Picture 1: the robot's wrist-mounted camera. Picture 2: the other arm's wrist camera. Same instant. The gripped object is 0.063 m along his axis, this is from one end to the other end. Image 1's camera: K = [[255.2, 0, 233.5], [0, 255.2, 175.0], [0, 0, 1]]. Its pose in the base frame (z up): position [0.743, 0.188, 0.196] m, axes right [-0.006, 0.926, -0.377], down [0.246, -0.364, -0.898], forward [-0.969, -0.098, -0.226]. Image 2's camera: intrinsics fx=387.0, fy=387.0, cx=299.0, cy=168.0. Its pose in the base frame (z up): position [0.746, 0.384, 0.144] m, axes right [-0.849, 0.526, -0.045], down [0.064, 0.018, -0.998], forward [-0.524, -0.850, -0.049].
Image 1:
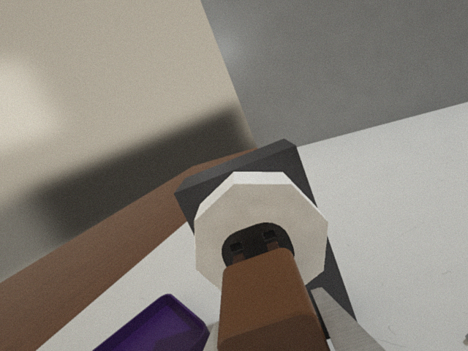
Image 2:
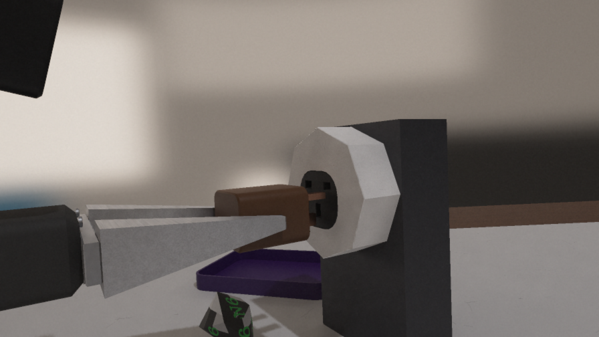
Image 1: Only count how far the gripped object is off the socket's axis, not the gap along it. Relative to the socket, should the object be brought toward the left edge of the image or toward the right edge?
It should be brought toward the left edge.

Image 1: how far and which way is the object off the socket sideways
1.0 mm right

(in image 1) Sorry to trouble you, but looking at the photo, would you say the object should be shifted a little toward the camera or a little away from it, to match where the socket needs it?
toward

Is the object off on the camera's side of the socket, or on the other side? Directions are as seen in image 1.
the other side
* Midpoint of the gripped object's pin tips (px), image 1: (261, 263)
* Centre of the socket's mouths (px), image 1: (258, 253)
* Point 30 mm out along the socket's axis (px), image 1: (262, 285)
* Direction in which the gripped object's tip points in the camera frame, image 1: [0.01, -0.25, 0.97]
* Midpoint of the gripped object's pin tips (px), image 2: (314, 207)
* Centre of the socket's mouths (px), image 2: (317, 199)
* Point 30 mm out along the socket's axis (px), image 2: (278, 204)
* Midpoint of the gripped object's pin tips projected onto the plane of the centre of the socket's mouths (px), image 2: (317, 207)
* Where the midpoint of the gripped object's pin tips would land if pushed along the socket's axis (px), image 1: (260, 261)

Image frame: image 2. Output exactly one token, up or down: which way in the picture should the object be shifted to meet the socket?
up

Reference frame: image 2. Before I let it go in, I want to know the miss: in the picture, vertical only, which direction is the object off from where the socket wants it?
Down

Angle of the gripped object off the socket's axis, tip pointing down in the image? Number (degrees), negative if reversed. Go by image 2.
0
